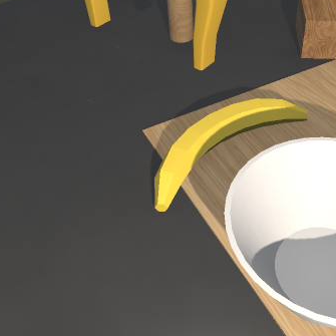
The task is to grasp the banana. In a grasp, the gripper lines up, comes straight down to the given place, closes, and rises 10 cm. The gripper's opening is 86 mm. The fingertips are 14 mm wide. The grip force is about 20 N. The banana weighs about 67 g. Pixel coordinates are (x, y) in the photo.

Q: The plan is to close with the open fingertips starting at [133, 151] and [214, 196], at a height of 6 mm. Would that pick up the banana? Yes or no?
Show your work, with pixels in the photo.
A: Way in: clear.
The fingers overlap it by 17 mm from their tips.
Width at the pads: 28 mm
Once gripped, the pads press on it about 5° from head-on.
Weight: about 67 g
Center of mass: [220, 134], 56 mm horizontally from the middle of where it's gripped
The pads can hold that.
Answer: Yes
